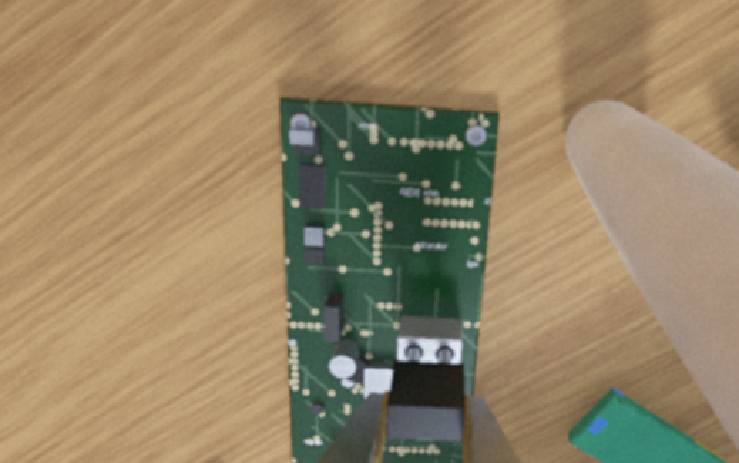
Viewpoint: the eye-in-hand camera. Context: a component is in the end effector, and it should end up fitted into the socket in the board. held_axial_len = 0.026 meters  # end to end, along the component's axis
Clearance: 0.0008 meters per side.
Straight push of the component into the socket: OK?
Yes. It's lined up and straight, so guide it straight in.
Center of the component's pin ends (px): (429, 353)
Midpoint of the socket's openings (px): (429, 353)
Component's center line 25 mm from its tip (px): (425, 419)
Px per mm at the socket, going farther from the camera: 3.3
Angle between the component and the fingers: 0 degrees
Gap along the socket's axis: 0.2 mm
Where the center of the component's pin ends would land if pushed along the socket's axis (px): (429, 353)
